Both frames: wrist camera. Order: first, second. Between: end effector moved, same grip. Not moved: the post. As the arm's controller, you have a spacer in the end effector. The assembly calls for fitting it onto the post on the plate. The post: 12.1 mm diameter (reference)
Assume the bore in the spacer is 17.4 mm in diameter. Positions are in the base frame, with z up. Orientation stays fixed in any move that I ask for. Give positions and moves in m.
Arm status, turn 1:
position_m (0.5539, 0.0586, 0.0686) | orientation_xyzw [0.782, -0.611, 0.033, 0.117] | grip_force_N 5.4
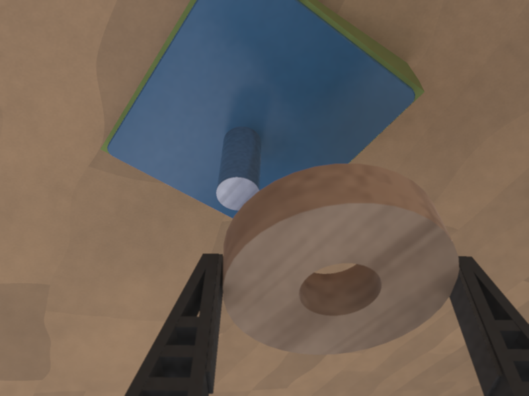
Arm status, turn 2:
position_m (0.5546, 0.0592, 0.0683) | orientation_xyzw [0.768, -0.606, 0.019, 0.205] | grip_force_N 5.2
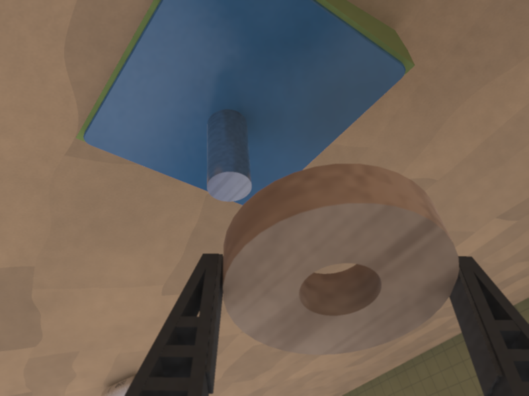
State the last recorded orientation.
[0.768, -0.606, 0.019, 0.205]
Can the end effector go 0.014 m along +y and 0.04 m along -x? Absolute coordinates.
(0.5146, 0.0732, 0.0683)
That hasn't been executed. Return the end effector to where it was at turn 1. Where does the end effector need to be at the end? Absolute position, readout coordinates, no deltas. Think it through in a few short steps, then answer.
Now at (0.5546, 0.0592, 0.0683)
Move by (-0.0007, -0.0006, 0.0003)
x: 0.5546 - 0.0007 = 0.5539
y: 0.0592 - 0.0006 = 0.0586
z: 0.0683 + 0.0003 = 0.0686
So: (0.5539, 0.0586, 0.0686)
